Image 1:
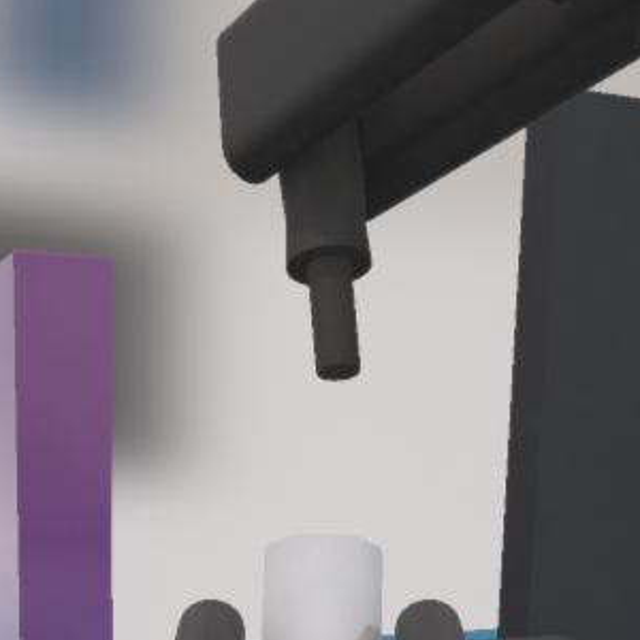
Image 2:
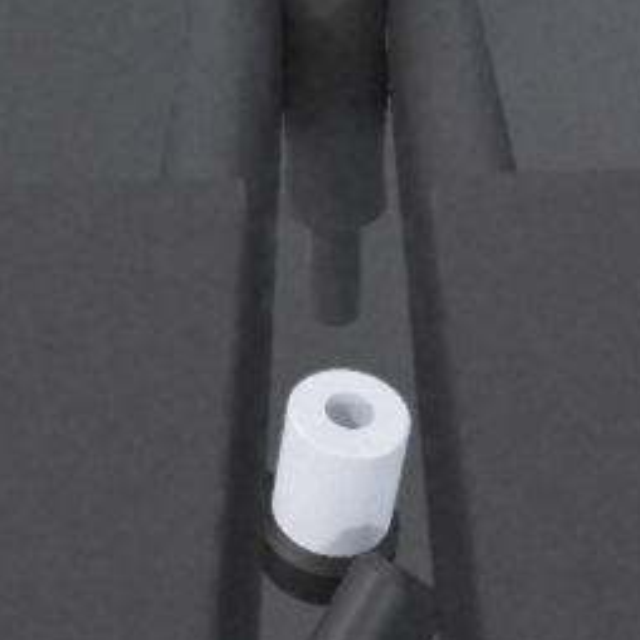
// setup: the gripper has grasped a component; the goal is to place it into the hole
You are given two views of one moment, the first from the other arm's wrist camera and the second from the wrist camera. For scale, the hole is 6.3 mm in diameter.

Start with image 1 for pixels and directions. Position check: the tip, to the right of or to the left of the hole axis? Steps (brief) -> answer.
Tip at (338, 372), hole at (323, 551)
Gap along the axis ≈ 20.7 mm
Pushed straight in, it lands at (335, 524)
Its miss has a component of 11.0 px right
Scale that way ≈ 7.97 px/mm
Offset = 11.0 / 7.97 = 1.4 mm
Answer: right
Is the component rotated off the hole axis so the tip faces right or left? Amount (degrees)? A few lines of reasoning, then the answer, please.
Tip at (338, 372)
30 mm back along its center line: (320, 160)
If it were straight, that would be at (343, 174)
The difference has a component of 23.2 px left
At about 7.48 px/mm, that's 23.2 / 7.48 = 3.1 mm
Its rear end leans asin(3.1 / 30) = 6° that way, so its tip points right
Answer: right, 6°
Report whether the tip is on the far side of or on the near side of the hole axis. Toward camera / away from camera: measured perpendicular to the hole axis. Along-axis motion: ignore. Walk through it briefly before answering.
Image 1: tip at (338, 372), hole at (323, 551)
Image 2: tip at (335, 310), hole at (349, 410)
Let g be the gap along the axis, d the offset away from image 1's camera, and s the offset to the right in image 1
s ≈ 1.4 mm
In image 1 it looks 22.7 mm out along the axis: 0.94 g - 0.34 d = 22.7
In image 2 it looks 10.0 mm out along the axis: 0.76 g + 0.56 d - 0.33 s = 10.0
Solving: g = 20.7 mm, d = -9.5 mm
Answer: near side
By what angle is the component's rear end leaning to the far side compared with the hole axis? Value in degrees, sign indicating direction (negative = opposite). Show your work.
Tip at (338, 372)
30 mm back along its center line: (320, 160)
If it were straight, that would be at (343, 174)
The difference has a component of 15.9 px to the near side
At about 4.95 px/mm, that's 15.9 / 4.95 = 3.2 mm
Its rear end leans asin(3.2 / 30) = 6° that way, so its tip points to the far side
Answer: -6
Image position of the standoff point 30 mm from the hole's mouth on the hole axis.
(328, 345)
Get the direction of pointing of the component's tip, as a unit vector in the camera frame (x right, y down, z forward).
[0.08, 0.98, -0.20]
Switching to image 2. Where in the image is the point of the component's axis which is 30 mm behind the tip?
(334, 75)
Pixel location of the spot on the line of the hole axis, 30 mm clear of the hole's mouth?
(388, 205)
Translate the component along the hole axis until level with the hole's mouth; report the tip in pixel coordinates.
(310, 454)
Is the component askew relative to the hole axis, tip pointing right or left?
right
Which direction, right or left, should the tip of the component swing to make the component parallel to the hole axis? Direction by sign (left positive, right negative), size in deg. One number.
8
